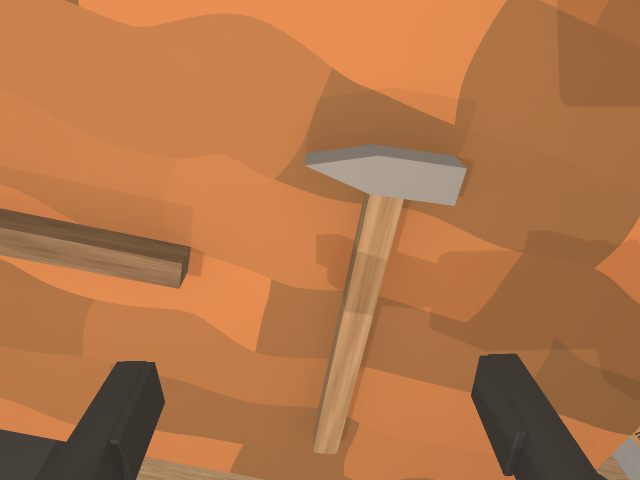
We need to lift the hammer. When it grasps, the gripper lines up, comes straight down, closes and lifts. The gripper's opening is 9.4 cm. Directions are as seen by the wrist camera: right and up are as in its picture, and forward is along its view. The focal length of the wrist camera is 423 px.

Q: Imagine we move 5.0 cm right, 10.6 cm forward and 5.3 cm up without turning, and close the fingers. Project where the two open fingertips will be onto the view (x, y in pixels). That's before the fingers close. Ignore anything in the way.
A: [325, 220] and [495, 217]

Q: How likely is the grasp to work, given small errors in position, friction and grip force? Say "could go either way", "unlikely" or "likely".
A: likely

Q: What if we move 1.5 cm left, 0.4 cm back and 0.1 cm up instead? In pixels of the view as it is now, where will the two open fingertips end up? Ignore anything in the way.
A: [101, 382] and [427, 375]

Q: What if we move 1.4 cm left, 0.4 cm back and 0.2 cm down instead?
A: [108, 393] and [432, 387]

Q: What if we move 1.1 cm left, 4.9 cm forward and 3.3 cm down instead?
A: [179, 422] and [405, 417]

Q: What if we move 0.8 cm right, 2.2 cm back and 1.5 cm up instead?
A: [161, 349] and [540, 342]
